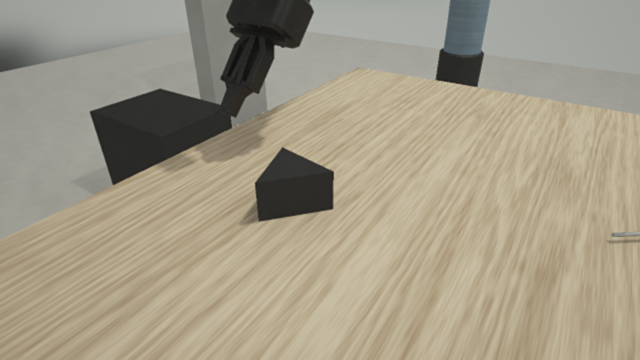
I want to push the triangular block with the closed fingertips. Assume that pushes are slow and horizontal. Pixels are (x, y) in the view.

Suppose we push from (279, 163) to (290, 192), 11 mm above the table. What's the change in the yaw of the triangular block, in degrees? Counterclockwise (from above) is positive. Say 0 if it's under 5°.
0
